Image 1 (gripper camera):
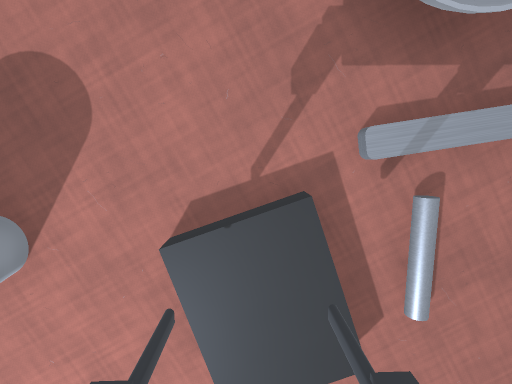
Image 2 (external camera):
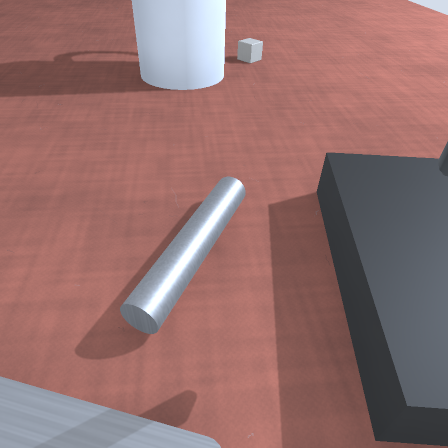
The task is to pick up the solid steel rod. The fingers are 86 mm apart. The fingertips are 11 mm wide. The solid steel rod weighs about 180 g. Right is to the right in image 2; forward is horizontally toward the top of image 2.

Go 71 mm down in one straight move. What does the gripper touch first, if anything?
The box
